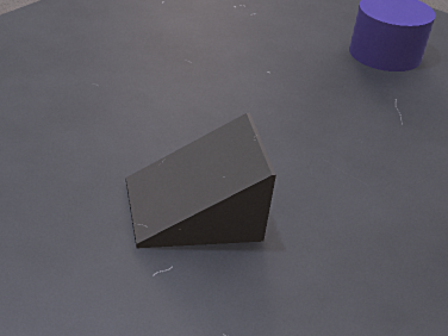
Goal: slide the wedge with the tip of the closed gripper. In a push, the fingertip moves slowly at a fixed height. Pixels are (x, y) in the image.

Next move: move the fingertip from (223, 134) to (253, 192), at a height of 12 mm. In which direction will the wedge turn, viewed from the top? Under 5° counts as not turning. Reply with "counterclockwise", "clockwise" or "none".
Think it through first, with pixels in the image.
In the image, it goes mostly down.
The center of mass is at (211, 187). Projected to the push's height, it's at (211, 192).
The push's line passes right of the center of mass.
Pushing down, right of the center of mass, turns it clockwise.
Answer: clockwise
